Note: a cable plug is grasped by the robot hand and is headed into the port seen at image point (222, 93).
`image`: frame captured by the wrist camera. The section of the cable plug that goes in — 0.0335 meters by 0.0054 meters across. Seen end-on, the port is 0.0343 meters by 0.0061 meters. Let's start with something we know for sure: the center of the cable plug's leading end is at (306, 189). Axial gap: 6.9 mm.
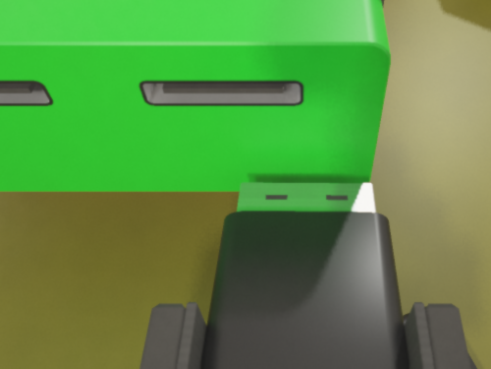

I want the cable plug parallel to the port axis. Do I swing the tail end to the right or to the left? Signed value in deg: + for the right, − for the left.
1.3
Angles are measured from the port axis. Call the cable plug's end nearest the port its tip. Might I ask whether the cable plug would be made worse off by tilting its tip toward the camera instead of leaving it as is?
No
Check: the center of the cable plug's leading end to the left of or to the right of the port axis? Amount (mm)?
Right, 21 mm
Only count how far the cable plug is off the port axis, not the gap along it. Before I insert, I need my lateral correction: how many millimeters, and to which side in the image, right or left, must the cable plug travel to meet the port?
21 mm, left
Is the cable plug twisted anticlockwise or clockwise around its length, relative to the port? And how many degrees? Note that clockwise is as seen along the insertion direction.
0.0°
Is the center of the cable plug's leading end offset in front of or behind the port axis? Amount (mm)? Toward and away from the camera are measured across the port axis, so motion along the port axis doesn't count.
Behind, 26 mm
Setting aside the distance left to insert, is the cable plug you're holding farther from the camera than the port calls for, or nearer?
Farther
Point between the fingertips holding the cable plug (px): (305, 323)
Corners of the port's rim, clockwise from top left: (141, 83), (299, 83), (299, 103), (148, 103)
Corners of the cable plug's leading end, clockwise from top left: (240, 181), (373, 182), (371, 196), (242, 195)
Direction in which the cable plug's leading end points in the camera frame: [0.01, -0.67, 0.74]
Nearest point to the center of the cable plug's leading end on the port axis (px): (219, 116)
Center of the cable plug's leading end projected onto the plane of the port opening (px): (306, 167)
